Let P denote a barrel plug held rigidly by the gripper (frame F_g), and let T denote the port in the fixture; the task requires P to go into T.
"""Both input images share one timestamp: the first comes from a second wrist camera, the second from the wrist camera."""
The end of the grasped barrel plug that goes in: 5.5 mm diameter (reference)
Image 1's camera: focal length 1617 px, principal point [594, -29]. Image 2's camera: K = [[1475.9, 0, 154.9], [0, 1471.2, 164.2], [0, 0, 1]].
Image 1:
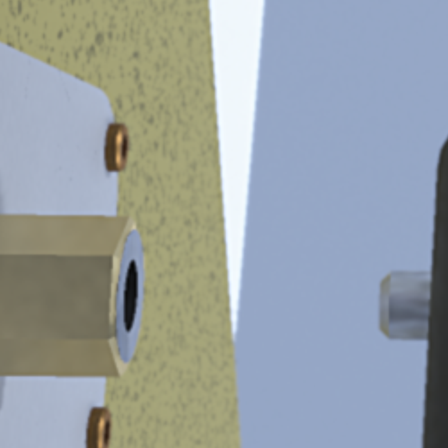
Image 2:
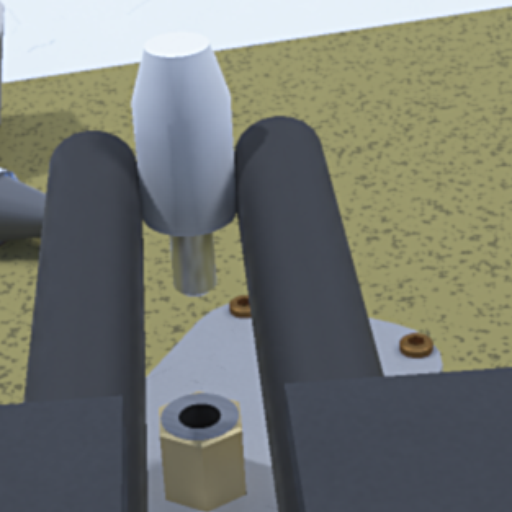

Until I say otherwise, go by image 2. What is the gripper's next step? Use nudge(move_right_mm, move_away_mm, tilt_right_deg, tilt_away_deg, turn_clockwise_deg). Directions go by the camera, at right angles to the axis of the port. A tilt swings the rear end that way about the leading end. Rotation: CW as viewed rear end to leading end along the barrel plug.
nudge(-0.7, -0.1, 0, 0, 0)
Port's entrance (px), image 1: [130, 295]
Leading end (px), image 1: [380, 305]
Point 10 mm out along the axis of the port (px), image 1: [257, 296]
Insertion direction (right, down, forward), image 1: [-1.00, -0.03, -0.08]
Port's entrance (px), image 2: [199, 416]
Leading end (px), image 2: [195, 288]
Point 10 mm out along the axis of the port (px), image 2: [194, 353]
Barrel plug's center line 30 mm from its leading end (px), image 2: [178, 72]
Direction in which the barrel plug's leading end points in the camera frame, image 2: [0.08, 0.89, 0.45]
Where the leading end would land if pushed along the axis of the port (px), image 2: [205, 415]
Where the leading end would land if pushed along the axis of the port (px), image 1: [131, 302]
